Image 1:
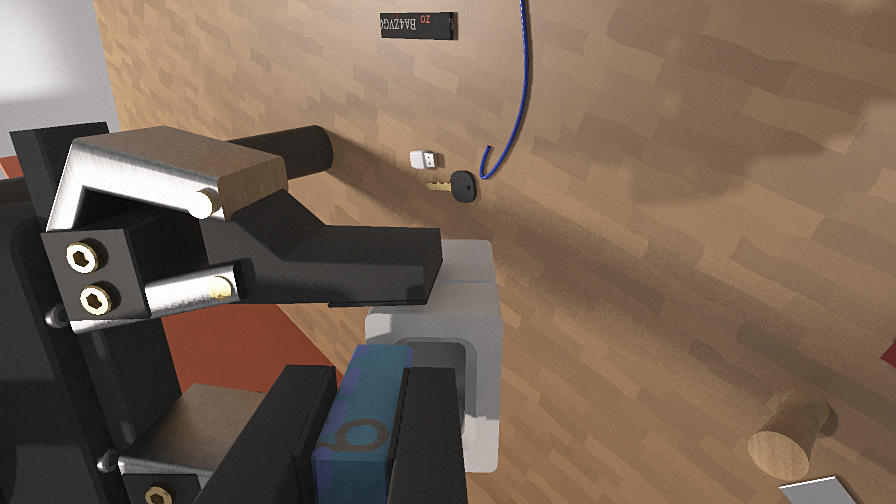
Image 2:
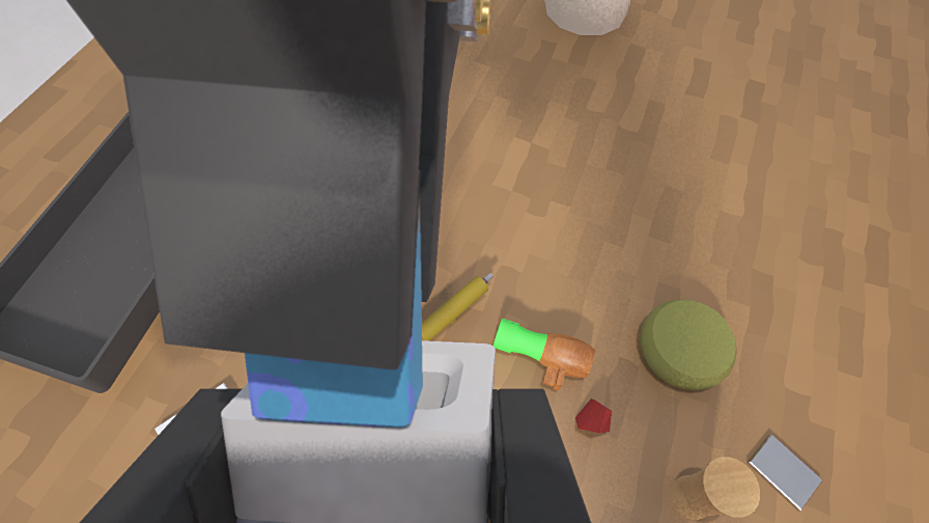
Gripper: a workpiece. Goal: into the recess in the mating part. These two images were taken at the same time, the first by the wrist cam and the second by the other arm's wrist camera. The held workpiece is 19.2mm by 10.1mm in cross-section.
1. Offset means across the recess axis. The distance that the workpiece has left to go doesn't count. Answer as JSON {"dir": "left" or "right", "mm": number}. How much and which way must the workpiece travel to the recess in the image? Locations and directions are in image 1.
{"dir": "right", "mm": 8.8}

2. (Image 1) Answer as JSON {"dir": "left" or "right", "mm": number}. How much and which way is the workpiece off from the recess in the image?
{"dir": "left", "mm": 8.8}

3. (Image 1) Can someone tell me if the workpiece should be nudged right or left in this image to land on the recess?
It should be nudged right.
